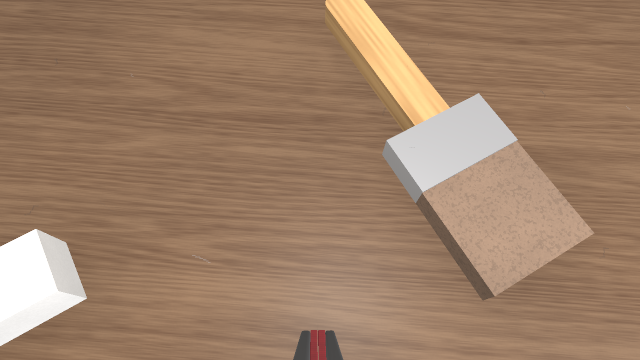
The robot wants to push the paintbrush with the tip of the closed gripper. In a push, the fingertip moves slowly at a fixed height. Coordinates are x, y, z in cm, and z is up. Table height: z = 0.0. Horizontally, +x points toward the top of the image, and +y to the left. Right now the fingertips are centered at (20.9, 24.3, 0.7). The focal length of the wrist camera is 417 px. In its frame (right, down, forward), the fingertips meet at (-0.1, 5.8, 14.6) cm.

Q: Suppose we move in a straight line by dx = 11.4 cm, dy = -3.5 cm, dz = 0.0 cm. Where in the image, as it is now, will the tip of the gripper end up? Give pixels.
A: (395, 77)

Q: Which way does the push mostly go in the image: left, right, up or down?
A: up

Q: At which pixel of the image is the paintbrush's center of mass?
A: (440, 138)

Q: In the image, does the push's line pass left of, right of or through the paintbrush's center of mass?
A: Left of it

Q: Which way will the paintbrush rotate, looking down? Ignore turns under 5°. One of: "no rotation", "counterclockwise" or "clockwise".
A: clockwise
